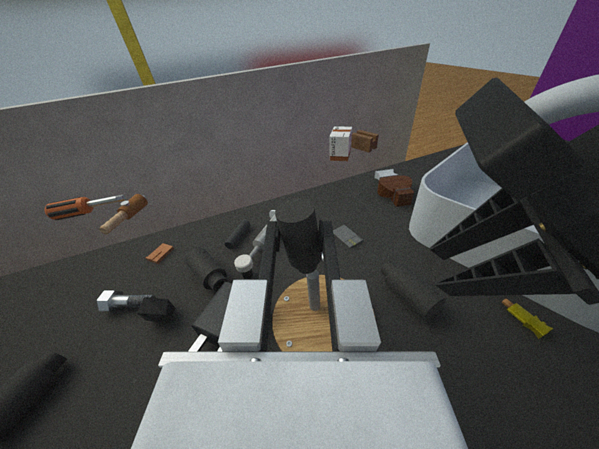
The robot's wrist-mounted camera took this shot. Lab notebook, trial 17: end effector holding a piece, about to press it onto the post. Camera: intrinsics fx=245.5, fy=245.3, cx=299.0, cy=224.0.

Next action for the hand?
Tilt the piece's upper end 5 deg right, pivoting on its lower end. Shift the piece 4 mm right. Then guide it straight on.
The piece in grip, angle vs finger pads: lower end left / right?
right
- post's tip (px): (312, 273)
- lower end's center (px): (307, 265)
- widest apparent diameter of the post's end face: 11 px
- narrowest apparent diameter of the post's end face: 9 px
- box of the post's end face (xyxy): [307, 269, 318, 277]
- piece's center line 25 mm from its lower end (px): (302, 243)
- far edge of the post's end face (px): (312, 269)
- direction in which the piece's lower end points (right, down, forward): [0.17, 0.75, 0.64]
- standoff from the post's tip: 10 mm
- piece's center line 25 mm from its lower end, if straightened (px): (305, 242)
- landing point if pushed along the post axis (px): (307, 273)
